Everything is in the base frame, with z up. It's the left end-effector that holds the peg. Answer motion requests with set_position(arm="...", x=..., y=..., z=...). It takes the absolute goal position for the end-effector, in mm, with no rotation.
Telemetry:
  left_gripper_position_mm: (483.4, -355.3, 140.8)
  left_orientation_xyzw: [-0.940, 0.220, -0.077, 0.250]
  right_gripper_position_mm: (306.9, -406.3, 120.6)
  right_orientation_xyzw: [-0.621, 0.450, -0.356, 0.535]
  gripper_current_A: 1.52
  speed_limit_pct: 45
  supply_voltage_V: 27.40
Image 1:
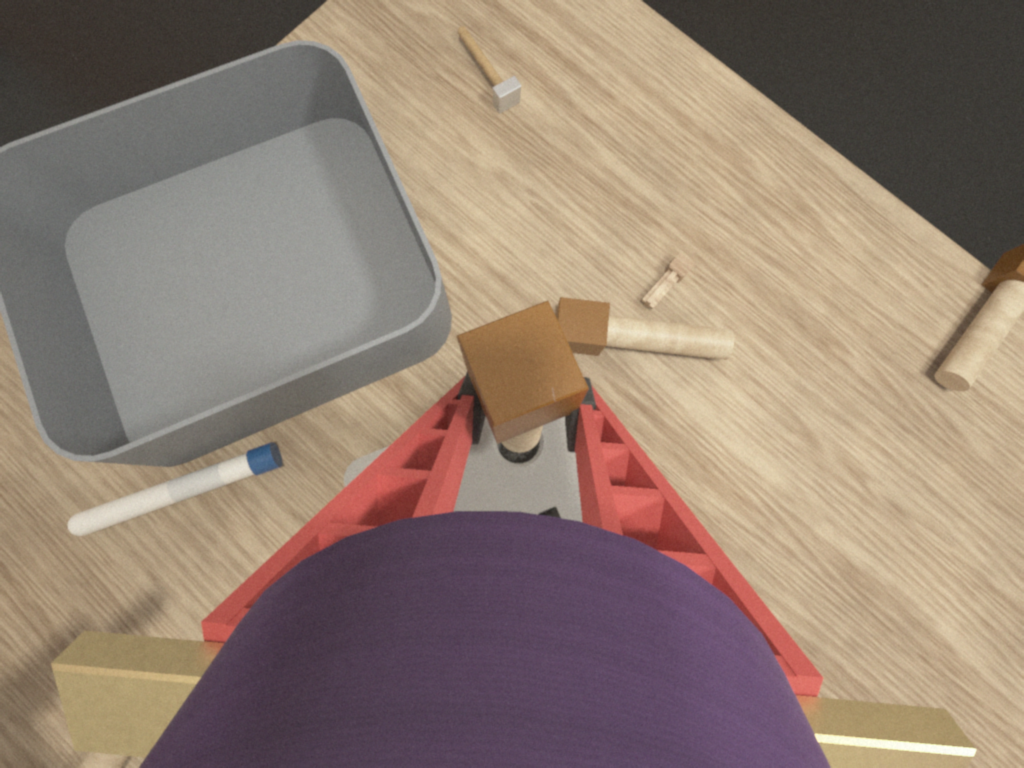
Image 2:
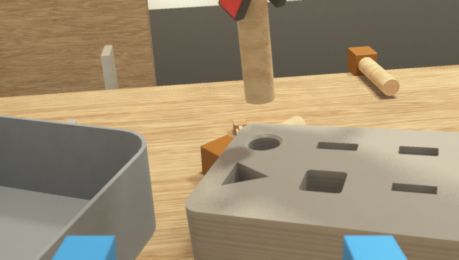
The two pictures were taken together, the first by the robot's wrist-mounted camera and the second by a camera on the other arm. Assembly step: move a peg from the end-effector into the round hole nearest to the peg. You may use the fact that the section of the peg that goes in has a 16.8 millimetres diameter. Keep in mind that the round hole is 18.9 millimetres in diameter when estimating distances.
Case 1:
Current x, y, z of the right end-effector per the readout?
(306.9, -406.3, 120.6)
